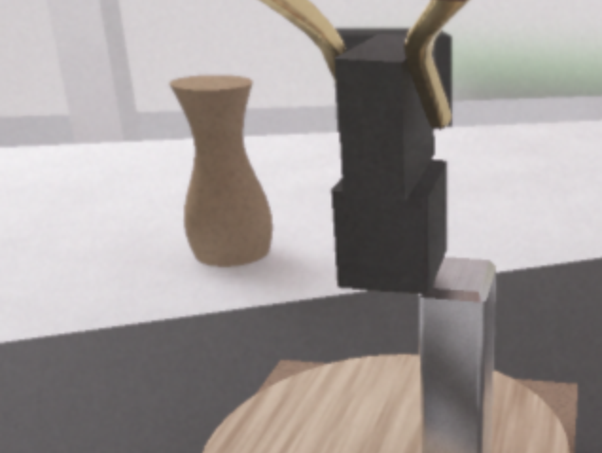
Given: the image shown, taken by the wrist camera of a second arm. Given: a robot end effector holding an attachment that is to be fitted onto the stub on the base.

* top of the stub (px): [459, 273]
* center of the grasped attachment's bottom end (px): [395, 266]
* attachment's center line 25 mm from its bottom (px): [392, 171]
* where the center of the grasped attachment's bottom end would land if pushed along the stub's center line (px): [396, 284]

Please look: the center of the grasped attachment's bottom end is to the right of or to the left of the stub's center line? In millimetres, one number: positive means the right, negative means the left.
-16

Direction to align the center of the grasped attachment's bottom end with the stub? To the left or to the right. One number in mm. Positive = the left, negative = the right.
-16

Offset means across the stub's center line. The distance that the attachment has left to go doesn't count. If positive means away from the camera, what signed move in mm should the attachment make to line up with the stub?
+7 mm

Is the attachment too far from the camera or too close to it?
Too close to the camera, by 7 mm.

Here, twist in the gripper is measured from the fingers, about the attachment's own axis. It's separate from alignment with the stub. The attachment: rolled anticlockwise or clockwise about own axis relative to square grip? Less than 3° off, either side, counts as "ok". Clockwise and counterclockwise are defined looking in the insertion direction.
anticlockwise

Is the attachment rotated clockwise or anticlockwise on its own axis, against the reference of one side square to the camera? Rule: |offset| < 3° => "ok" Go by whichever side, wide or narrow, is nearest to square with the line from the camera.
clockwise
